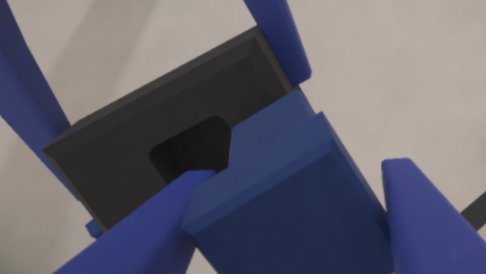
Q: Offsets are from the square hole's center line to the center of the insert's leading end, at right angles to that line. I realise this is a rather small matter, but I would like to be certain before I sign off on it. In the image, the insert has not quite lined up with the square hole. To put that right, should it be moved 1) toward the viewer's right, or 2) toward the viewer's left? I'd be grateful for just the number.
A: 2
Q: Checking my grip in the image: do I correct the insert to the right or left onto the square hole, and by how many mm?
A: Left, 12 mm
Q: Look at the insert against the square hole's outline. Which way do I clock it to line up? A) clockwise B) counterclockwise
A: A
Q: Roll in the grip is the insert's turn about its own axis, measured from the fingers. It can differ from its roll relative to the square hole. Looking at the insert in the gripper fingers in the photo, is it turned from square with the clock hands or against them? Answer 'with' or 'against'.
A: against
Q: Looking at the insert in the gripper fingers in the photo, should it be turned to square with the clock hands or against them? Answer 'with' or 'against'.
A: with
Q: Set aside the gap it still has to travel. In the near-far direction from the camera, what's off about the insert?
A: It's too near the camera.
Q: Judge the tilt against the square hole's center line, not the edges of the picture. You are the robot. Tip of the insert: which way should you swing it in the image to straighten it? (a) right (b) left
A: a
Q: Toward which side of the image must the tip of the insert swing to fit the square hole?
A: Right
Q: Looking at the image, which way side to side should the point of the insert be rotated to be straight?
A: Right
